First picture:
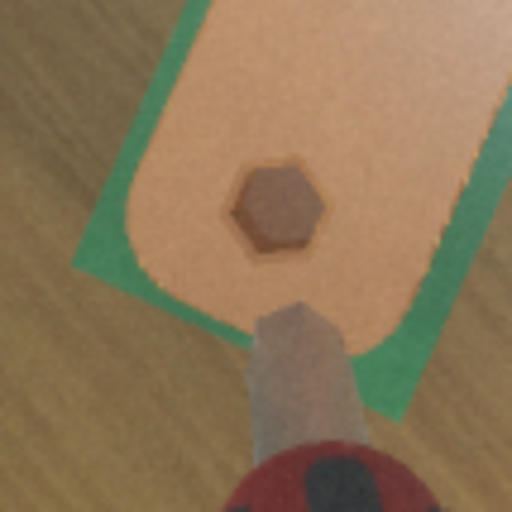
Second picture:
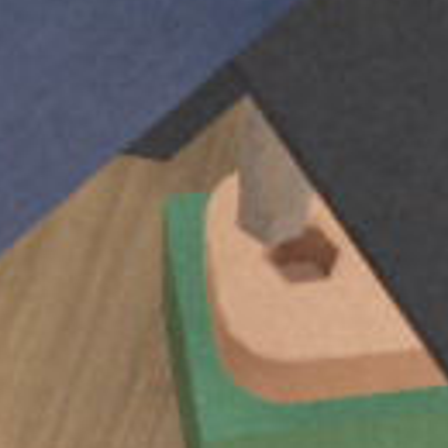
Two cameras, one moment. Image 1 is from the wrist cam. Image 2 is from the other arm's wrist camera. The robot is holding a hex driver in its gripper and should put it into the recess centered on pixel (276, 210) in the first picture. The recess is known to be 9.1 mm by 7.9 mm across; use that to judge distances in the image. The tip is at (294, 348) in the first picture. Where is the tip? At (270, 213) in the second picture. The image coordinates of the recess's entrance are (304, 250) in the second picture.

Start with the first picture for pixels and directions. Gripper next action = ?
Tilt the hex driver's tail end 9° left and 4° toward the top of the picture, pivoting on its tip. Turn it 16° clockwise, as seen from its tail end. Shift the hex driver 4 mm left and 9 mm toward the top of the picture. Then push it straight in.
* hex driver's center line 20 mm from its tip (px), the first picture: (304, 405)
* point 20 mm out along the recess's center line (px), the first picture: (249, 233)
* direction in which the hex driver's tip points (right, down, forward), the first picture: [0.00, -0.03, 1.00]
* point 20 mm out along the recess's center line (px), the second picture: (316, 163)
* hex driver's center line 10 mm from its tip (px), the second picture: (277, 178)
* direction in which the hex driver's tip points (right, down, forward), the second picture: [0.02, 0.36, 0.93]
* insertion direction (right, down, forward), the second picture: [0.04, 0.50, 0.86]
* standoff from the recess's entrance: 23 mm
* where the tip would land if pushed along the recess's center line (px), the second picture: (260, 311)
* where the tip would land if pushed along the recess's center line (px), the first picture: (322, 311)
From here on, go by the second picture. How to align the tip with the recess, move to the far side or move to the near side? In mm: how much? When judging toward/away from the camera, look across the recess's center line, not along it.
far side, 9 mm
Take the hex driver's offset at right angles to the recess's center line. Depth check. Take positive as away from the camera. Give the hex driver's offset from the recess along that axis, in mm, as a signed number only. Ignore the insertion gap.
-9
